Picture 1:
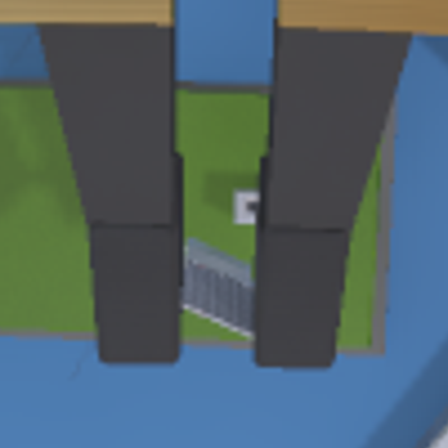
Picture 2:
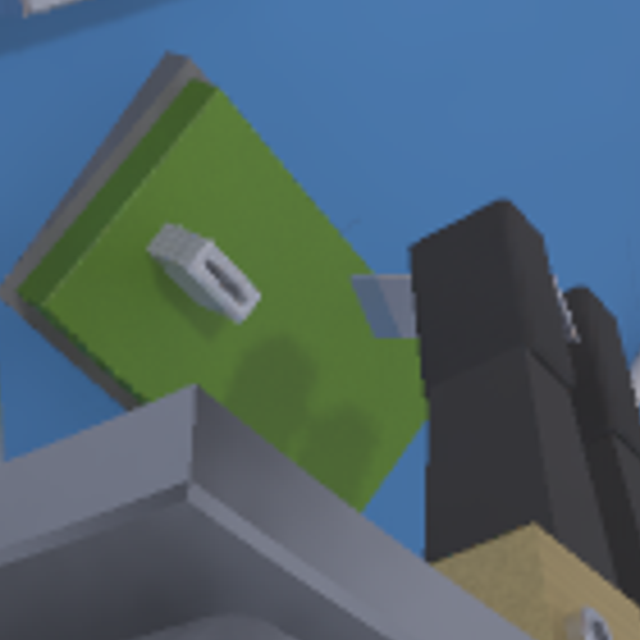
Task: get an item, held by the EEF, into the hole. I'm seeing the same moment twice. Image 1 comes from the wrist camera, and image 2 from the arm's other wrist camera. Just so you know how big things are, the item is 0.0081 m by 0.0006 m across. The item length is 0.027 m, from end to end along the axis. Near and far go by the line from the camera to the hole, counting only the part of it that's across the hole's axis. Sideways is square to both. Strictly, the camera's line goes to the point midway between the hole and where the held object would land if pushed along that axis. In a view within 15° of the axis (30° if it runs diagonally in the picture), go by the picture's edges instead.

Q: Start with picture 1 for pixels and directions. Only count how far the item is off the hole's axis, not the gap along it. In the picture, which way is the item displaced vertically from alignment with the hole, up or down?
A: Down

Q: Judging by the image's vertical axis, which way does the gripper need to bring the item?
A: Up

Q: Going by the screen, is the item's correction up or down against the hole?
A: The correction is up on the screen.

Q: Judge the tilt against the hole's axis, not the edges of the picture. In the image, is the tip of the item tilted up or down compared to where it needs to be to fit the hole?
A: up

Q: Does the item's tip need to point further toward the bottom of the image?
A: Yes

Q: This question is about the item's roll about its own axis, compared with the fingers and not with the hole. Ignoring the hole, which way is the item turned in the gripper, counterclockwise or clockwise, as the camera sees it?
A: It's turned clockwise in the gripper.

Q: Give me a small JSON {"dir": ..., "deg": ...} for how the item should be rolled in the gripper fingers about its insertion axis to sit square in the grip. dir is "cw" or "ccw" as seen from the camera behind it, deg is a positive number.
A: {"dir": "ccw", "deg": 24}

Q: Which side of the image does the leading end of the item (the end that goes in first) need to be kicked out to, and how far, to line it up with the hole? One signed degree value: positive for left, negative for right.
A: -8°

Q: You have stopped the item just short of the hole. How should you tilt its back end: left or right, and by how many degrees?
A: Left, 8°

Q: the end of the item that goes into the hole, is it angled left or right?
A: left

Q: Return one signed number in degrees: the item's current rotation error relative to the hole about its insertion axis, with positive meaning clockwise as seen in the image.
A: 24

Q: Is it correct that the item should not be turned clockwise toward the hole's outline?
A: Yes

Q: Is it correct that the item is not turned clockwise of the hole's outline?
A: No

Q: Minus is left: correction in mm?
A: 5.9 mm
